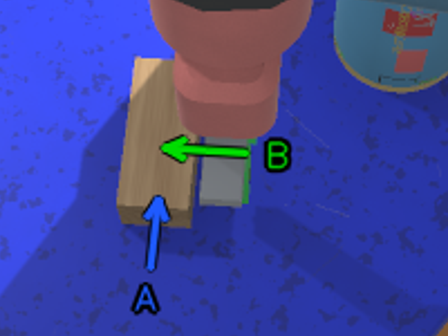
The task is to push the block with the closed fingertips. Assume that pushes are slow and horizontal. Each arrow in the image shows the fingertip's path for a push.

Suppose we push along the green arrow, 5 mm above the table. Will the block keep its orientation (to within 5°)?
Yes
